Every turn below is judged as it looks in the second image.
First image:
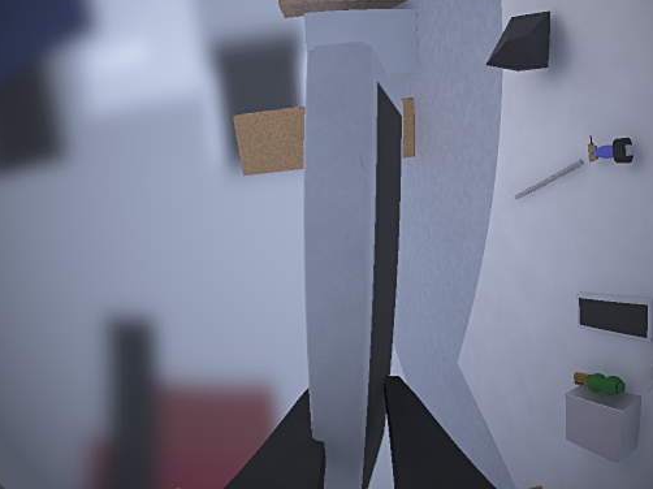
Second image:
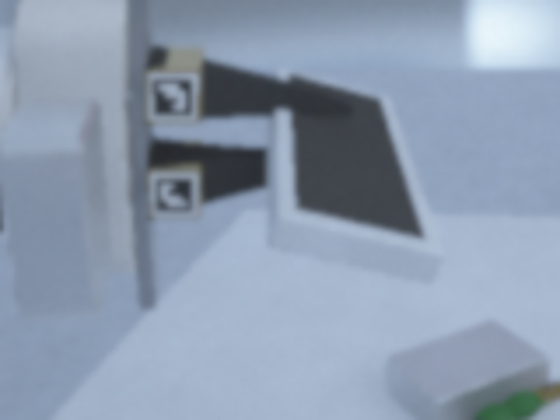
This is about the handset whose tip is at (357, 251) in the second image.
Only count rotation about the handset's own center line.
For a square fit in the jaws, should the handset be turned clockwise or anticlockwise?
Anticlockwise
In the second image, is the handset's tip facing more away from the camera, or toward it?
Toward
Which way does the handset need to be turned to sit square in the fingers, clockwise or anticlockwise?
Anticlockwise
